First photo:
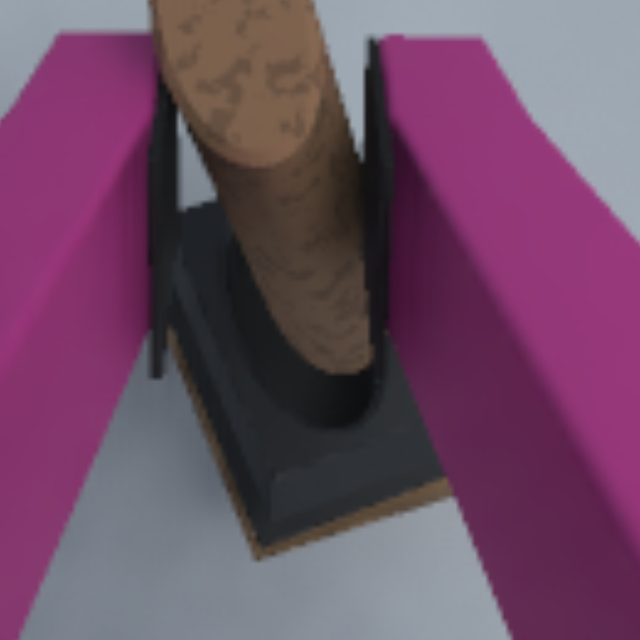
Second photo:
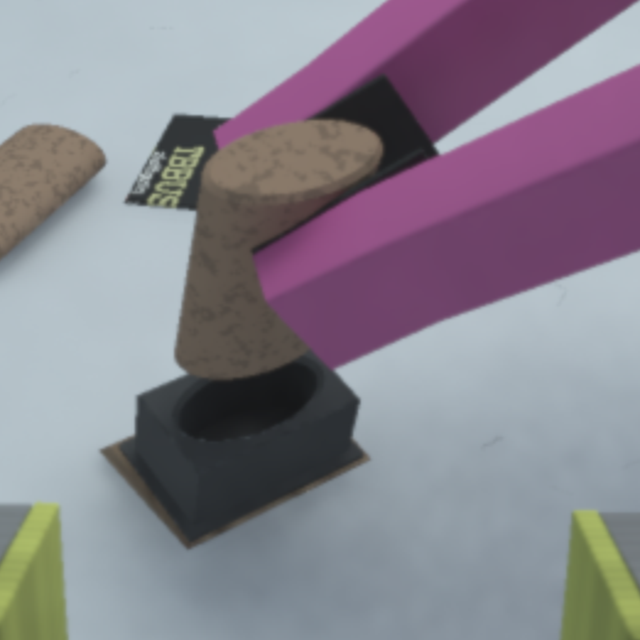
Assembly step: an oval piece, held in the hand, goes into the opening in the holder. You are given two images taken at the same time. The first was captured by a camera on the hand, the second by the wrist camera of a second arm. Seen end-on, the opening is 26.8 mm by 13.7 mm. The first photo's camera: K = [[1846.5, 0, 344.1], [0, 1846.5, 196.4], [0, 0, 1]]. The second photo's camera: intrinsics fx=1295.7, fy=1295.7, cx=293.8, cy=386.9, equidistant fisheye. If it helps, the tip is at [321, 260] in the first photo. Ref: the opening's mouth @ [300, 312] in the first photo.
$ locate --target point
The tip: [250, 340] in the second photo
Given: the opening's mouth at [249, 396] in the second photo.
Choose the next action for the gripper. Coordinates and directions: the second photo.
Swing the oval piece's tail end 3 degrees left and 10 degrees to the far side, pivoting on its tip. Turn it 8 degrees counterclockwise, as seen from its tail end. Move the oval piece 1.2 mm right and 1.6 mm to the near side. Then slide it straight in.
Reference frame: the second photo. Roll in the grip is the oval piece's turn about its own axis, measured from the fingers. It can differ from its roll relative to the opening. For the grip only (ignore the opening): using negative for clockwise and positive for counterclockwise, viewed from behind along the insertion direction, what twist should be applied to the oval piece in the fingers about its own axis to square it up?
-14°
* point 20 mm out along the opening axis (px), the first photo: [304, 227]
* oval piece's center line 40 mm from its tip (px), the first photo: [244, 54]
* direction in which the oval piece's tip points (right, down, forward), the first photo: [0.15, 0.45, 0.88]
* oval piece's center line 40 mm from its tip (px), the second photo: [289, 180]
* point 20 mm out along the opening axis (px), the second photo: [261, 310]
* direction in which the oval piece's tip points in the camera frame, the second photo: [-0.16, 0.51, 0.84]
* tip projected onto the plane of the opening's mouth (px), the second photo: [243, 387]
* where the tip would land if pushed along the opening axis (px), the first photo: [318, 307]
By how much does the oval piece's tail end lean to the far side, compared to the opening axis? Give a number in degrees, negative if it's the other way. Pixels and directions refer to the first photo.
-1
